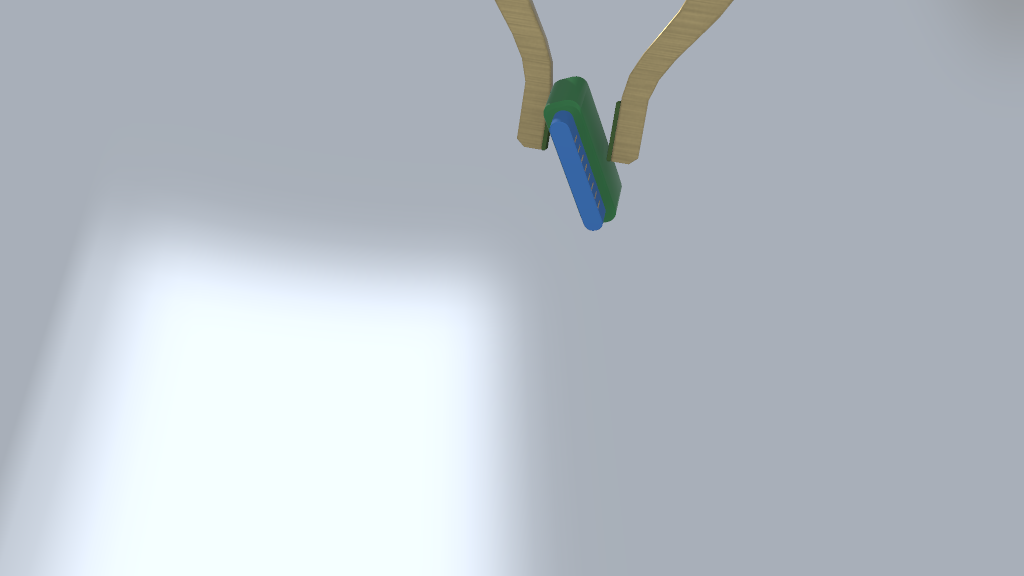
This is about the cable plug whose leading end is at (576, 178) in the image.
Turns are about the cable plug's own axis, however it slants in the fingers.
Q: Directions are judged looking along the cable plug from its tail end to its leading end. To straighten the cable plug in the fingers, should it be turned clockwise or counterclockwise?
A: Counterclockwise
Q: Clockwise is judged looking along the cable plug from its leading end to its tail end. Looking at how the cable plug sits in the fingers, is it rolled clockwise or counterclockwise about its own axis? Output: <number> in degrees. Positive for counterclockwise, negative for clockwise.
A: 24
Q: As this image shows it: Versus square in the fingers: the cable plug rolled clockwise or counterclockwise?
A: Counterclockwise
